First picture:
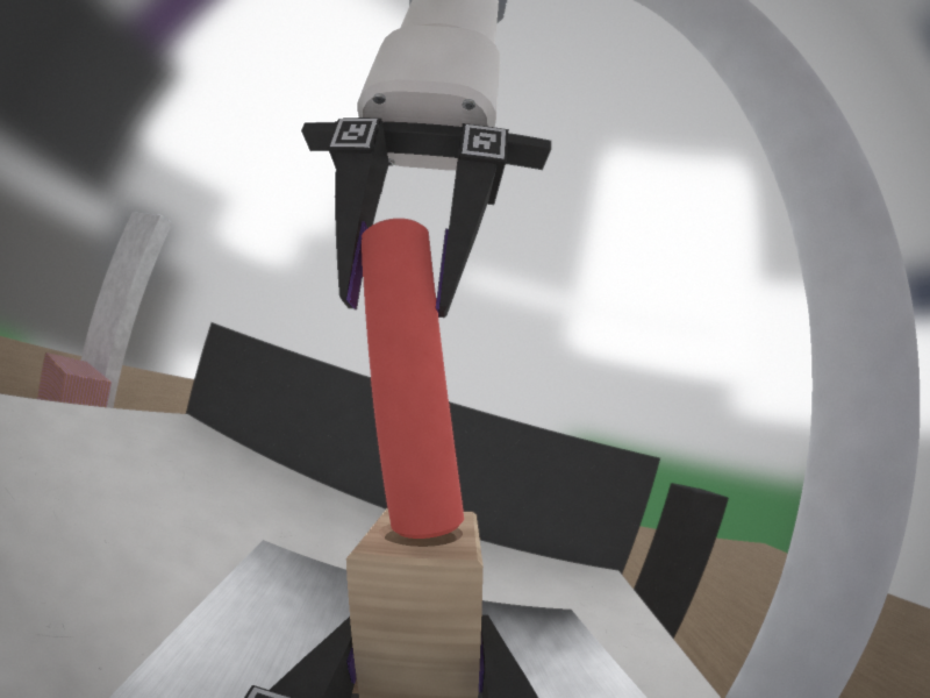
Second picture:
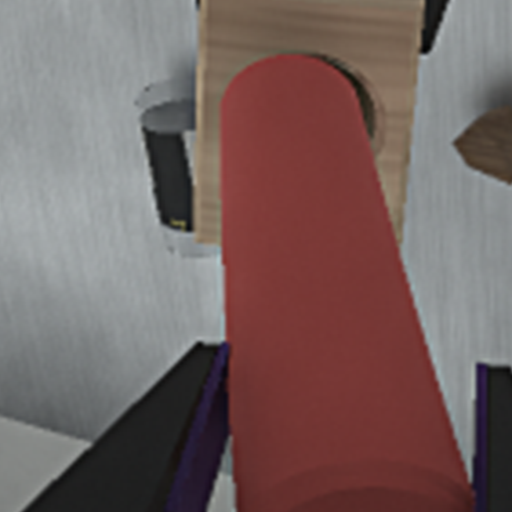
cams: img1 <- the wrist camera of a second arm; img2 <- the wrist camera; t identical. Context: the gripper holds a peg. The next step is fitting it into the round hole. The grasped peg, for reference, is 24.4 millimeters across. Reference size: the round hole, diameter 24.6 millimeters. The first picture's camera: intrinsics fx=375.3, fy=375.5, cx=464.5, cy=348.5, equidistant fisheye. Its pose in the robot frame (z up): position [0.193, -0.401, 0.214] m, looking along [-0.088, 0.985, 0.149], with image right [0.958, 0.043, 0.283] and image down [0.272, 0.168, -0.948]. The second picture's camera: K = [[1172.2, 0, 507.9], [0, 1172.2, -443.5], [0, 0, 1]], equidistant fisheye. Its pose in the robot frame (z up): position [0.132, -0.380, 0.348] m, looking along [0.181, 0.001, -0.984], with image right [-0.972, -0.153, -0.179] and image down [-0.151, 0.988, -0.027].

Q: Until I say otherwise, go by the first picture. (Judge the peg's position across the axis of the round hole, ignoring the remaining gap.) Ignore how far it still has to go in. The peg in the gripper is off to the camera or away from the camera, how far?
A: To the camera, 4 mm.
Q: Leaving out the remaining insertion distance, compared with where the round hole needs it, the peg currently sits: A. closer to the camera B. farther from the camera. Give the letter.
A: A
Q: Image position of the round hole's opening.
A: (420, 532)
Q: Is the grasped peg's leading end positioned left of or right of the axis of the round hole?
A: right
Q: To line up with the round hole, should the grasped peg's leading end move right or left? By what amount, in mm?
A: 3 mm left
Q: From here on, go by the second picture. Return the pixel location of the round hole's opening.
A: (306, 122)
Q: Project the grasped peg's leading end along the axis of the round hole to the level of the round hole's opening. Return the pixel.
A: (290, 104)
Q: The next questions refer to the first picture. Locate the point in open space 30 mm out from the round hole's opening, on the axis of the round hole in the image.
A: (421, 447)
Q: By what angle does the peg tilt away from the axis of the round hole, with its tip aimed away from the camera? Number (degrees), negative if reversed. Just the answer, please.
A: 0
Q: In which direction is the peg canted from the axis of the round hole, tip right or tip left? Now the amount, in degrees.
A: 8 deg right
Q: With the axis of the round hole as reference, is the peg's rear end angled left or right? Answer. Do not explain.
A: left
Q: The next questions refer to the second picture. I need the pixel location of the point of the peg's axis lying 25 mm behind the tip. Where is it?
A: (299, 183)
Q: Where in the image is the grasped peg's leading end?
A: (289, 111)
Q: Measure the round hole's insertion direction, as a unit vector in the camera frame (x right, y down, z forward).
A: [-0.09, -0.01, 1.00]
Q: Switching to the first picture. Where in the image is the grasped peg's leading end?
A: (428, 527)
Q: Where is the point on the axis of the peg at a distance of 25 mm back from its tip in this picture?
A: (417, 455)
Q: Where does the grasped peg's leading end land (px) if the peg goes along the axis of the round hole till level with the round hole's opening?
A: (428, 535)
